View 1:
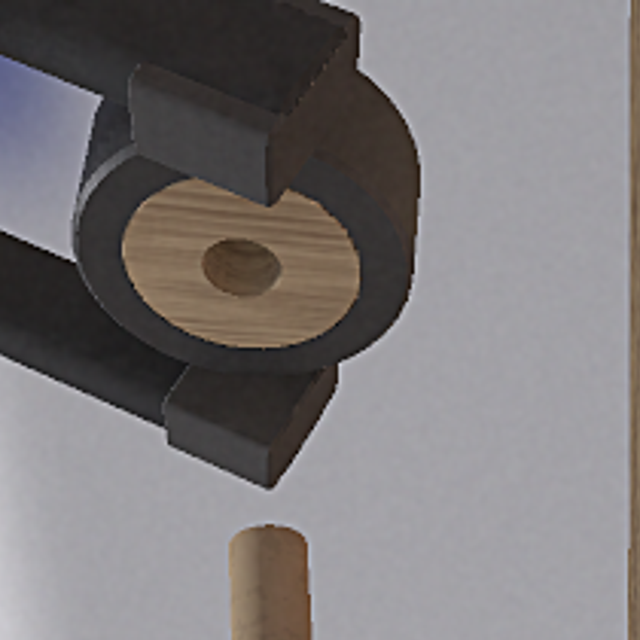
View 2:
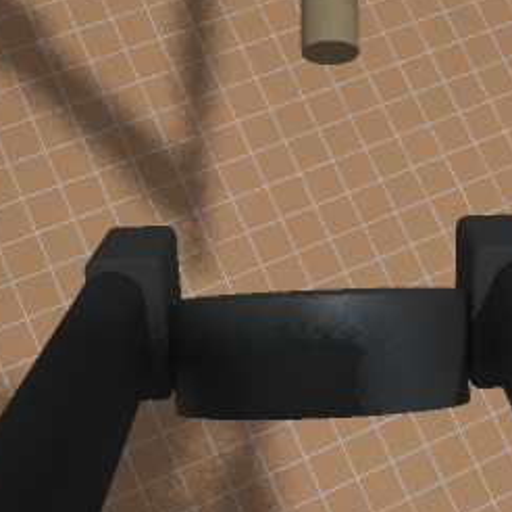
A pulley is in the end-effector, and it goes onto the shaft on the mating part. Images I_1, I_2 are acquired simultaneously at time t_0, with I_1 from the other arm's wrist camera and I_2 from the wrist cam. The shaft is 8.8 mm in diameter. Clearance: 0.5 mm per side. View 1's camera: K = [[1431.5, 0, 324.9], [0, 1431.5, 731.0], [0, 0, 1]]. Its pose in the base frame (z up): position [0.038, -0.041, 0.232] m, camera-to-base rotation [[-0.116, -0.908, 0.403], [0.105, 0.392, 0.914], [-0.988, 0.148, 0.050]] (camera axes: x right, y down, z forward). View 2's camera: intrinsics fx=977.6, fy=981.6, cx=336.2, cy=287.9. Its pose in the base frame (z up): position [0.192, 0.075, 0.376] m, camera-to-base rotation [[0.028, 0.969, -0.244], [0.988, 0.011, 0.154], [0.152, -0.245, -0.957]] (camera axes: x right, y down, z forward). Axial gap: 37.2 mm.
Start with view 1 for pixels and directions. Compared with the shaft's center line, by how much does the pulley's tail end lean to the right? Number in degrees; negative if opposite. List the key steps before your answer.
Leading end at [241, 268]
10 mm back along its center line: [250, 206]
If it were straight, that would be at [239, 204]
The difference has a component of 11.4 px to the right
At about 8.14 px/mm, that's 11.4 / 8.14 = 1.4 mm
Its tail end leans asin(1.4 / 10) = 8° that way, so its leading end points to the left
So: 8

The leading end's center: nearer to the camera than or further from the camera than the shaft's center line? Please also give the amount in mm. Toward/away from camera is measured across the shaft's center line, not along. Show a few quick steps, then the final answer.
View 1: leading end at [241, 268], shaft at [267, 545]
View 2: leading end at [318, 295], shaft at [330, 53]
Let g be the gap along the axis, d the offset away from view 1's camera, and s the offset to the right in view 1
s ≈ -1.7 mm
In view 1 it looks 33.1 mm out along the axis: 0.86 g - 0.52 d = 33.1
In view 2 it looks -2.3 mm across the axis (right is positive): 1.0 d - 0.03 s = -2.3
Solving: g = 37.1 mm, d = -2.4 mm
So: 2.4 mm nearer

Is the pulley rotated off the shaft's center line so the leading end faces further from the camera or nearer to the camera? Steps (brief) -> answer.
Leading end at [241, 268]
10 mm back along its center line: [250, 206]
If it were straight, that would be at [239, 204]
The difference has a component of 1.6 px further from the camera
At about 6.0 px/mm, that's 1.6 / 6.0 = 0.3 mm
Its tail end leans asin(0.3 / 10) = 2° that way, so its leading end points nearer to the camera
So: Nearer

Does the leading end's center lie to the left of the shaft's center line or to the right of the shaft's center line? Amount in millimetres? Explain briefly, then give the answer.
Leading end at [241, 268], shaft at [267, 545]
Gap along the axis ≈ 37.2 mm
Pushed straight on, it lands at [252, 535]
Its miss has a component of 15.4 px to the left
Scale that way ≈ 9.06 px/mm
Offset = 15.4 / 9.06 = 1.7 mm
So: 1.7 mm left
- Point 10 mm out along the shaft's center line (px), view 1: [264, 470]
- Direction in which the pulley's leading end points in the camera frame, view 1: [-0.09, 0.90, -0.42]
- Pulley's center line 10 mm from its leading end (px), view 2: [321, 366]
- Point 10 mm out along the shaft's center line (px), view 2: [331, 116]
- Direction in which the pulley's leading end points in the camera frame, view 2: [-0.04, -1.00, 0.04]
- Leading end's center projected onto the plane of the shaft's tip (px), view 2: [315, 48]

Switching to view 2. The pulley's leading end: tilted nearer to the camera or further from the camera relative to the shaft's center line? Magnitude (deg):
8° nearer
